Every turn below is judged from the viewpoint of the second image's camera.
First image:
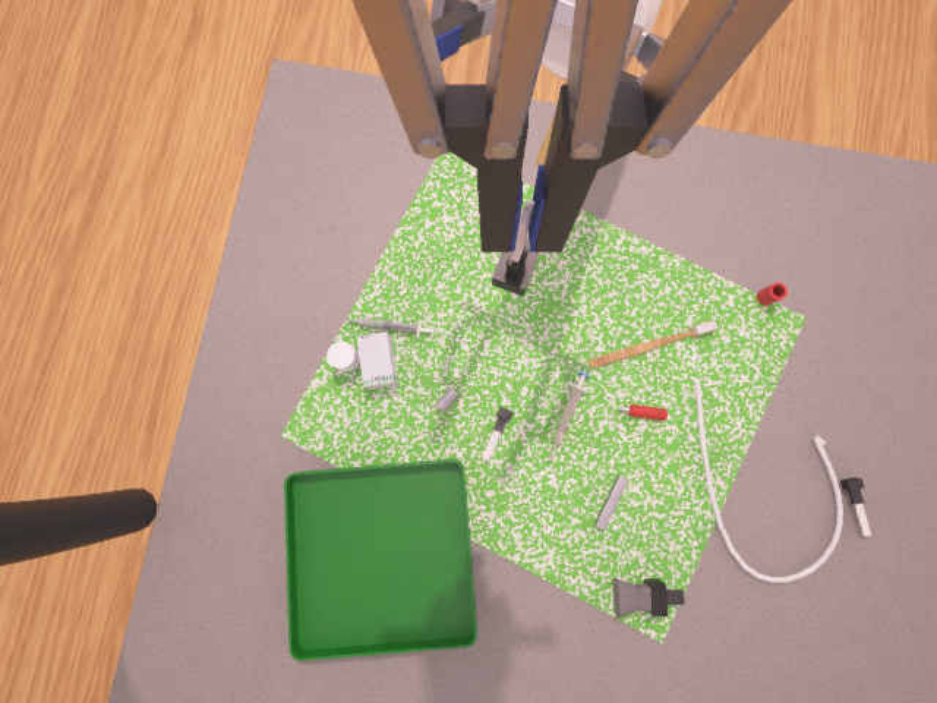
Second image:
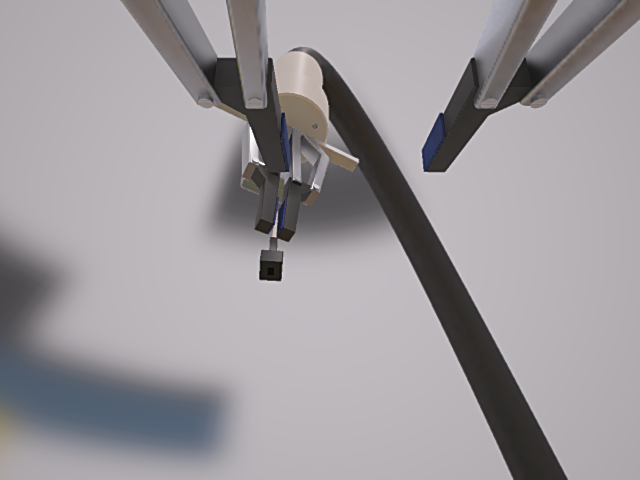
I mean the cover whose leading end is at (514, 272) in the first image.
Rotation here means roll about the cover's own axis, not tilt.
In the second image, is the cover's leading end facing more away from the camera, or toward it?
Toward
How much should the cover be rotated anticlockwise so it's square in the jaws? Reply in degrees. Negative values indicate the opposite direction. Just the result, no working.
-22
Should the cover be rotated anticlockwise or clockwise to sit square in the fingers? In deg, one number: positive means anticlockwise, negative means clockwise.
-22
